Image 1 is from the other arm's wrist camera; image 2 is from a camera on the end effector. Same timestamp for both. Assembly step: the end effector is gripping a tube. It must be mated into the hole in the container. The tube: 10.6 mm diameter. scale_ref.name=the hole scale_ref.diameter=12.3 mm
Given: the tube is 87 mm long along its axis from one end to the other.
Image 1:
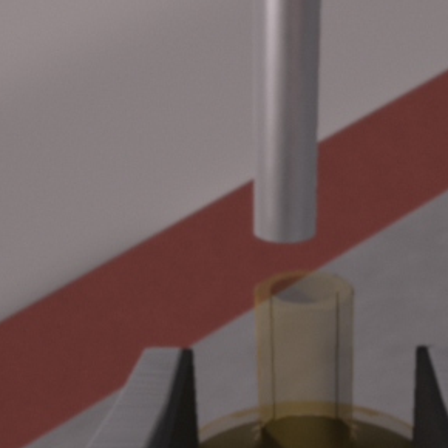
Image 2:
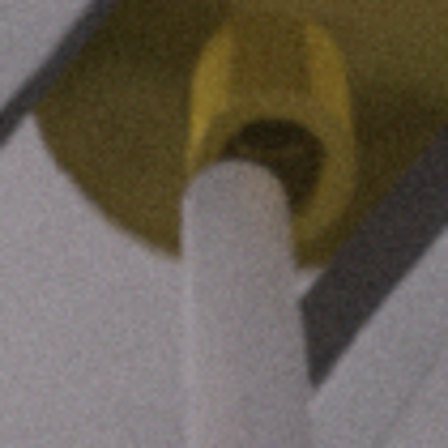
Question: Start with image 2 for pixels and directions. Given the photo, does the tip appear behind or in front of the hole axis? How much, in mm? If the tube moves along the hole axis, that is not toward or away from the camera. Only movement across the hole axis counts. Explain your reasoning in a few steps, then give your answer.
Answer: Image 2: tip at (235, 210), hole at (273, 170)
Image 1: tip at (284, 231), hole at (304, 288)
Let g be the gap along the axis, d the offset away from image 2's camera, and s the offset to the right in image 2
s ≈ -4.1 mm
In image 2 it looks 3.9 mm out along the axis: 0.34 g + 0.94 d + 0.02 s = 3.9
In image 1 it looks 9.9 mm out along the axis: 0.91 g - 0.32 d + 0.26 s = 9.9
Solving: g = 12.0 mm, d = -0.1 mm
So: in front, 0.1 mm
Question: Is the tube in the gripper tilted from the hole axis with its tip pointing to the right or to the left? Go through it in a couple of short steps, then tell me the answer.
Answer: Tip at (235, 210)
50 mm back along its center line: (250, 428)
If it were straight, that would be at (233, 422)
The difference has a component of 16.9 px to the right
At about 11.96 px/mm, that's 16.9 / 11.96 = 1.4 mm
Its rear end leans asin(1.4 / 50) = 2° that way, so its tip points to the left
So: left
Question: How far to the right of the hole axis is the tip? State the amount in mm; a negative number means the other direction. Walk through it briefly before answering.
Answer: Tip at (235, 210), hole at (273, 170)
Gap along the axis ≈ 12.0 mm
Pushed straight in, it lands at (235, 170)
Its miss has a component of 38.0 px to the left
Scale that way ≈ 9.33 px/mm
Offset = 38.0 / 9.33 = 4.1 mm
So: -4.1
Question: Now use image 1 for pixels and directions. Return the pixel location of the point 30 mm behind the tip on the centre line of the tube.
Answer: (286, 55)
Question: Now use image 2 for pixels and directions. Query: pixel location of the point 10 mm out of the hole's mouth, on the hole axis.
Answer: (274, 203)
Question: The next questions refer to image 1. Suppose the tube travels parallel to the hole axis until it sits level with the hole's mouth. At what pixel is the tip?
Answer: (285, 294)
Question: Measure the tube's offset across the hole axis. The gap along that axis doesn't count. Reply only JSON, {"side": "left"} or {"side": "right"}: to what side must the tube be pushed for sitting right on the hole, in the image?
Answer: {"side": "right"}
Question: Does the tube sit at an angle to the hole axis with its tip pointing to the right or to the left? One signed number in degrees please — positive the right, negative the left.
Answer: -2
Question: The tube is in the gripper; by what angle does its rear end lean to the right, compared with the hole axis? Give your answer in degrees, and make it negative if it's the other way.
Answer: 2
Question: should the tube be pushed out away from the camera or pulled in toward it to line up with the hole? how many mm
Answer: pushed out away from the camera, 2.4 mm
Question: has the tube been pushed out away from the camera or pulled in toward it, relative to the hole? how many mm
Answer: pulled in toward the camera, 2.4 mm
